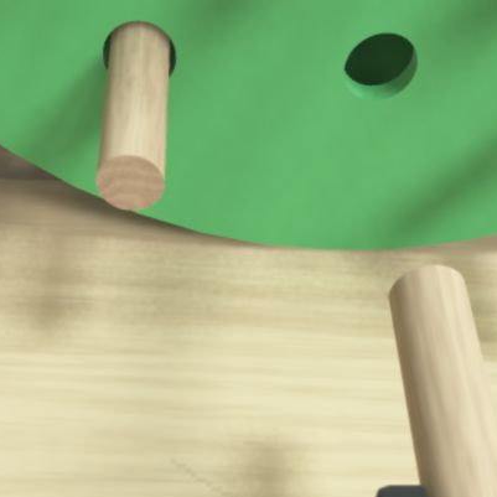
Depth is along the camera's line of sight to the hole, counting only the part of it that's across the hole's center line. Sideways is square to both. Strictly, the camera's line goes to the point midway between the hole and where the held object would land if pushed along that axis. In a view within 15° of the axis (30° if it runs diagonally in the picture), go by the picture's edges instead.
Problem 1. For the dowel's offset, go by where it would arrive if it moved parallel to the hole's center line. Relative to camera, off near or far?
Near

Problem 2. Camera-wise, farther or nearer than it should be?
Nearer
